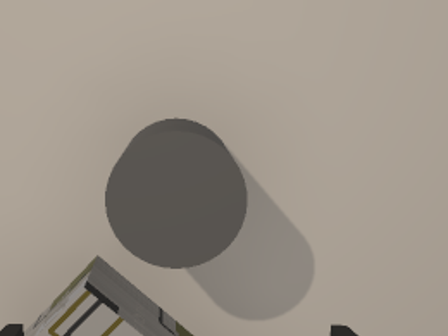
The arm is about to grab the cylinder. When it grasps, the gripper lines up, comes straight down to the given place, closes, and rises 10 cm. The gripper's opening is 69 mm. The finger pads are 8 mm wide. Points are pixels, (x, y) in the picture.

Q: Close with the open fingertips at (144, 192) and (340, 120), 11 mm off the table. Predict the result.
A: A finger hits the cylinder on the way in.
